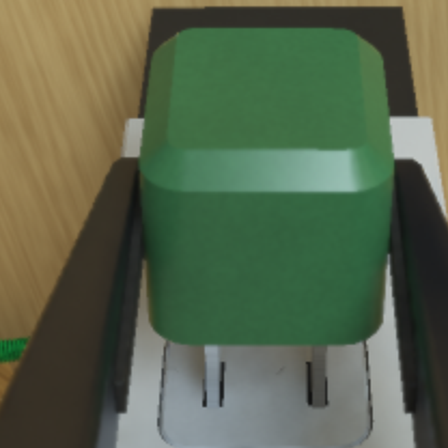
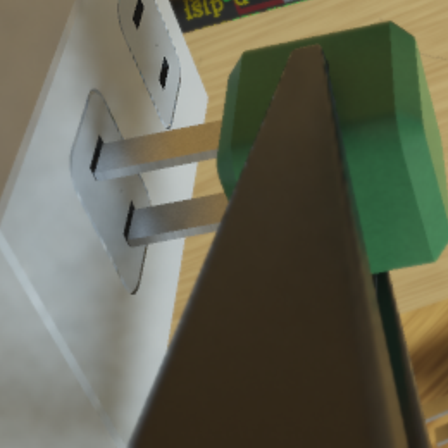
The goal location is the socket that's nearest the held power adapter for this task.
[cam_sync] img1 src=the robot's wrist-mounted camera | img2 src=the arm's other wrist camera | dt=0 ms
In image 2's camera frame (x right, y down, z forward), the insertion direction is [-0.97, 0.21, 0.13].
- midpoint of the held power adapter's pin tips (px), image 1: (265, 389)
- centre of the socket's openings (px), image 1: (265, 383)
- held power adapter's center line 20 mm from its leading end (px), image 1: (266, 268)
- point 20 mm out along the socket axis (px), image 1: (264, 262)
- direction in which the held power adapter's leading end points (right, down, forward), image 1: [-0.01, 0.83, 0.55]
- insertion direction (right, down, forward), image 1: [0.00, 0.83, 0.55]
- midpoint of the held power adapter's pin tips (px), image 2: (114, 196)
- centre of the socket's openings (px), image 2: (114, 190)
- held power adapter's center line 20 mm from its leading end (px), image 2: (251, 170)
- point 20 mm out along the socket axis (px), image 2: (249, 163)
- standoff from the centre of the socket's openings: 0.2 mm
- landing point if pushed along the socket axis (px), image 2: (113, 196)
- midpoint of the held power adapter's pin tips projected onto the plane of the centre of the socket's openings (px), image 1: (265, 391)

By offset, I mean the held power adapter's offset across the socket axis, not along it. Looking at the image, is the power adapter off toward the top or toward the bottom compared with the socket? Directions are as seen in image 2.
It's off toward the bottom of the image.

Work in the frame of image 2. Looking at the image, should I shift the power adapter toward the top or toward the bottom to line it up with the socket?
Shift it toward the top of the image.

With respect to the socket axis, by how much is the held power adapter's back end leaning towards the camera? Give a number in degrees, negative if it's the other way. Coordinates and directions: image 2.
0

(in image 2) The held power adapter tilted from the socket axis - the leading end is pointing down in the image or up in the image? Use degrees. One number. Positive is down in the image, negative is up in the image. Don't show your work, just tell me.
0

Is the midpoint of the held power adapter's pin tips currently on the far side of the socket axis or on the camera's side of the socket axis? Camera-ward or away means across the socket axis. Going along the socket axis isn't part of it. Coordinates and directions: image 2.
camera's side

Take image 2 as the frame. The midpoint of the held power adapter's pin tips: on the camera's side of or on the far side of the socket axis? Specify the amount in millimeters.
0.9 mm to the camera's side
